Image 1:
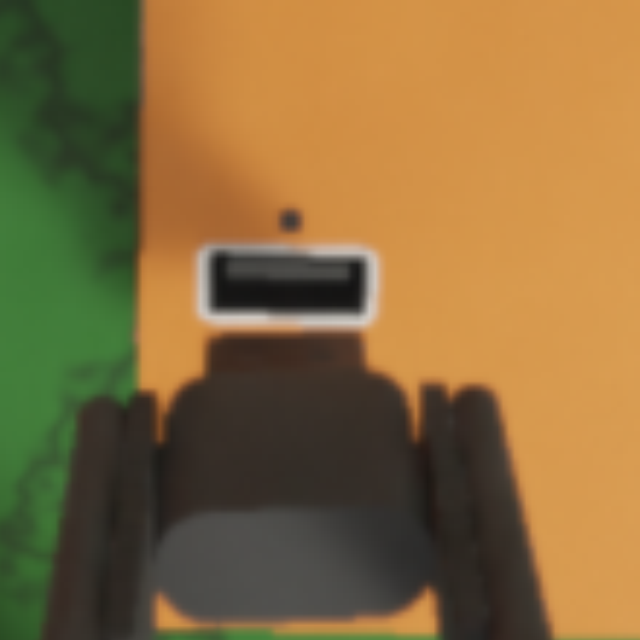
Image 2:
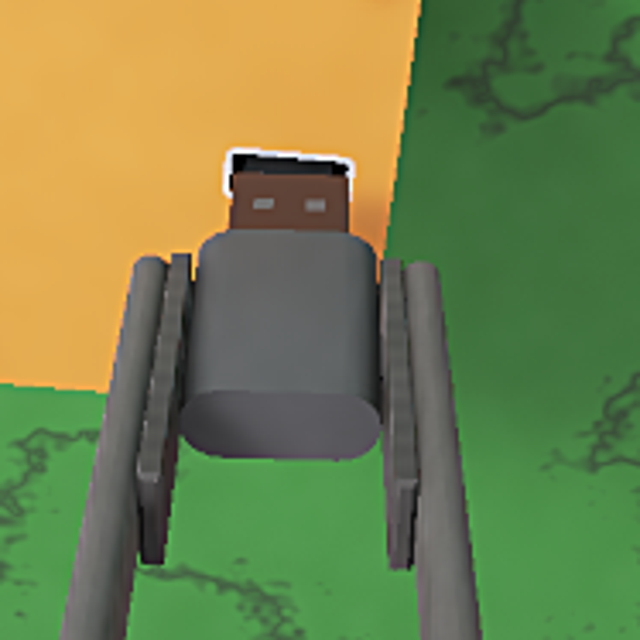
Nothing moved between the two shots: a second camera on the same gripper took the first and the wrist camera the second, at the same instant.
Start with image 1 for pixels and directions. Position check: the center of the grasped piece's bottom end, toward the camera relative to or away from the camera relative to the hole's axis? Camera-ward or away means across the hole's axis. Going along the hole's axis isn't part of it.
away
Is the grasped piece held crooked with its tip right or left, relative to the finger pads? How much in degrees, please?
0°
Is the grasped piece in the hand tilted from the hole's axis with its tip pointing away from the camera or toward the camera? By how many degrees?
2° away
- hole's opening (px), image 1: (287, 284)
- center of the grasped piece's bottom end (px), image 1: (285, 357)
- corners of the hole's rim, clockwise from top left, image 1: (207, 250), (370, 256), (366, 318), (205, 313)
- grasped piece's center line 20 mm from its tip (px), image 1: (290, 465)
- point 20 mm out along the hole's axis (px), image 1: (292, 389)
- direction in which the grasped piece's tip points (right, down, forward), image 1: [-0.05, -0.34, 0.94]
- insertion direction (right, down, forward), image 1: [-0.05, -0.37, 0.93]
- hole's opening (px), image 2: (288, 178)
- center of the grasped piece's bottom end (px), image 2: (290, 191)
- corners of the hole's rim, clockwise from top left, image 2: (231, 152), (349, 162), (344, 203), (228, 193)
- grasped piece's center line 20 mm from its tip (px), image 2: (285, 313)
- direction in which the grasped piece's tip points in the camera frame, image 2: [0.02, -0.54, 0.84]
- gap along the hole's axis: 7.3 mm
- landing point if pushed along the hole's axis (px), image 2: (292, 154)
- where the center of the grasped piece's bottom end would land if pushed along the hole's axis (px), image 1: (283, 320)
